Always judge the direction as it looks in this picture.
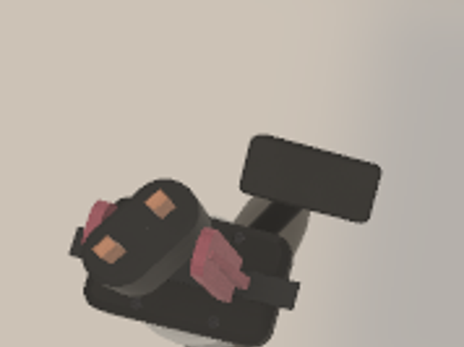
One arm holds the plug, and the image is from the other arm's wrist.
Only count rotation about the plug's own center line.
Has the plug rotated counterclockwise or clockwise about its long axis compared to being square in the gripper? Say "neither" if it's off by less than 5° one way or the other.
Clockwise

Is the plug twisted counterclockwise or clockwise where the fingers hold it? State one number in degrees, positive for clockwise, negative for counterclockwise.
29.8
